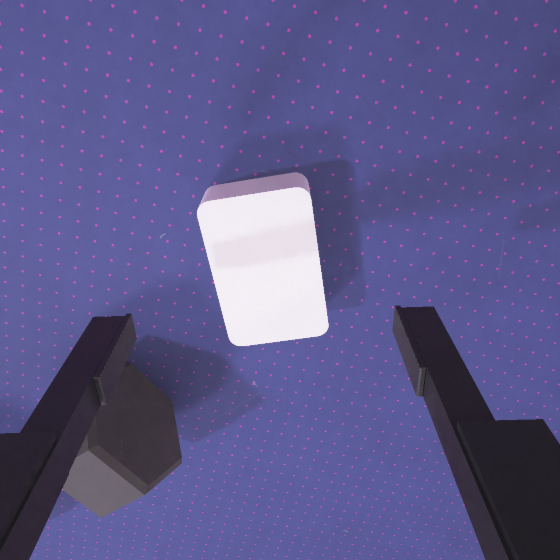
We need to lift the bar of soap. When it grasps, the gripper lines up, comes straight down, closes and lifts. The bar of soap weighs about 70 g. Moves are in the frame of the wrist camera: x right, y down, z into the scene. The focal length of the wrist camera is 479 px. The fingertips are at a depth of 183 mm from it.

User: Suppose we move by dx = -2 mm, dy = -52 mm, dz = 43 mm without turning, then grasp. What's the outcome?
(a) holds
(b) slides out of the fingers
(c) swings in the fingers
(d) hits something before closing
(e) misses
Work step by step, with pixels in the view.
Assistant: Open fingertips: (157, 206) and (367, 199)
Their height above the table: 4 mm
Way in: clear.
The fingers overlap it by 19 mm from their tips.
Width at the pads: 50 mm
Once gripped, the pads press on it head-on.
Weight: about 70 g
Center of mass: (267, 262), 28 mm horizontally from the middle of where it's gripped
The pads can hold that.
Answer: a
